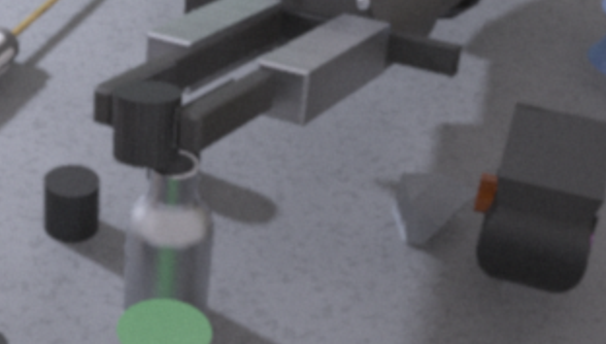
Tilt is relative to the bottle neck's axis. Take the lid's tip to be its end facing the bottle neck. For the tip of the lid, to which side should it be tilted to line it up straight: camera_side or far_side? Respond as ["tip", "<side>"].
["tip", "far_side"]
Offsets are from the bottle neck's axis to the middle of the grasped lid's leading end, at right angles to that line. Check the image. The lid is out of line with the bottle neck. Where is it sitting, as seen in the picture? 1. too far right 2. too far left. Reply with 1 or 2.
2
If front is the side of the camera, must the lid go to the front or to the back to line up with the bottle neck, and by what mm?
To the back, 2.1 mm.
